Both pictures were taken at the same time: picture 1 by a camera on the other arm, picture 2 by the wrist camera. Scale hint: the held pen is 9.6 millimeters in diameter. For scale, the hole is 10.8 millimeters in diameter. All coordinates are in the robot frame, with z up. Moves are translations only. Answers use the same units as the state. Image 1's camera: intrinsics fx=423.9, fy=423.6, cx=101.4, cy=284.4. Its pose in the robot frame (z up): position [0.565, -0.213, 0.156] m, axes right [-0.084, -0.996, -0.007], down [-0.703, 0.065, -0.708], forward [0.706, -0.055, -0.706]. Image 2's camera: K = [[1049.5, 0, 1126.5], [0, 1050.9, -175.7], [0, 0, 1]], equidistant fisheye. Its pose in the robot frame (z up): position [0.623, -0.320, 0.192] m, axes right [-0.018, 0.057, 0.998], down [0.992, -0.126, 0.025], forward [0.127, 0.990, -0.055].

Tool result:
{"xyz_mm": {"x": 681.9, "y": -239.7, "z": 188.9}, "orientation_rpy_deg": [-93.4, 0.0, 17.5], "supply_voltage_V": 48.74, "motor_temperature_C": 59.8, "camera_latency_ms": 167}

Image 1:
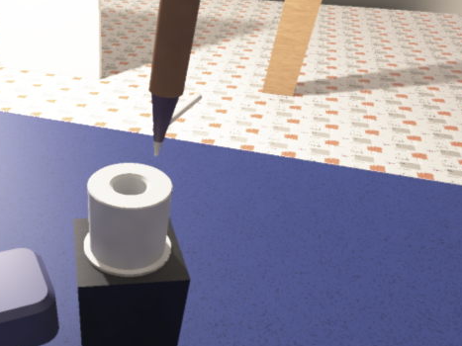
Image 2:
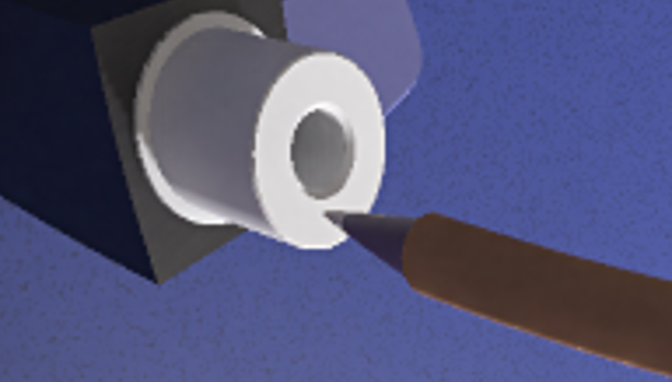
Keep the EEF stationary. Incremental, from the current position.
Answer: {"x": 0.0, "y": 0.0, "z": 0.0}

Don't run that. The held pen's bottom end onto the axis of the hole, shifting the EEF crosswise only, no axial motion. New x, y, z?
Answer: {"x": 678.3, "y": -231.6, "z": 188.9}

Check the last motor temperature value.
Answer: 59.8 C
